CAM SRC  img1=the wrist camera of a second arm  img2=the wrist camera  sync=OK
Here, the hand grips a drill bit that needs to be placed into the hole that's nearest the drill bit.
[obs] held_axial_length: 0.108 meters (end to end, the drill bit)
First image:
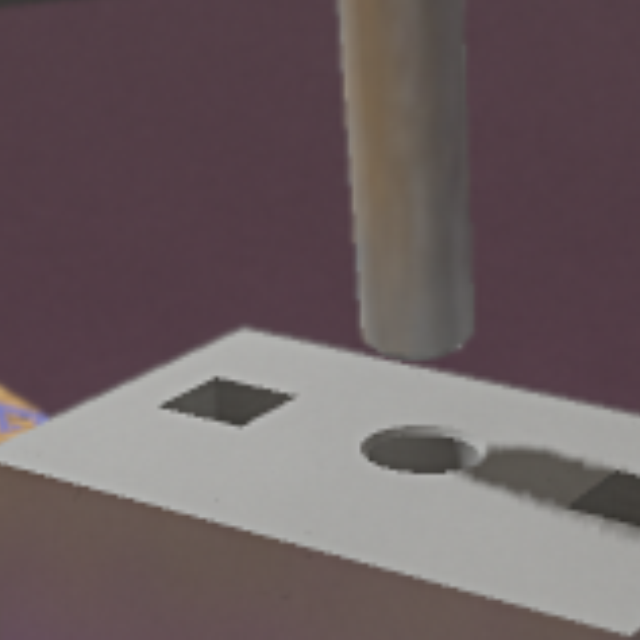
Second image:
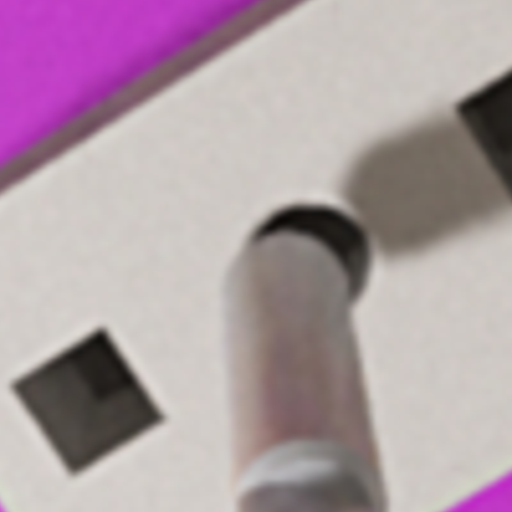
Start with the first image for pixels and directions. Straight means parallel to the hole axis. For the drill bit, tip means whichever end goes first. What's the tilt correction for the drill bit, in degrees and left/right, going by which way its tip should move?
3.9° left
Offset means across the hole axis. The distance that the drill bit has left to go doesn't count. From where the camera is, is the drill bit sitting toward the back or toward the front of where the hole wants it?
back
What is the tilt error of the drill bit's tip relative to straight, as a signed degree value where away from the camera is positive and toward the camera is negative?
+6.5°
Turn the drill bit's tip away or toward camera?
toward
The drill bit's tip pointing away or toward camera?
away
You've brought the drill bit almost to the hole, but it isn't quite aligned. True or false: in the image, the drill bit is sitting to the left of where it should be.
True
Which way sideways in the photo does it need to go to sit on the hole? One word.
right
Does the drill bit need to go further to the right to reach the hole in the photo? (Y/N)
Y
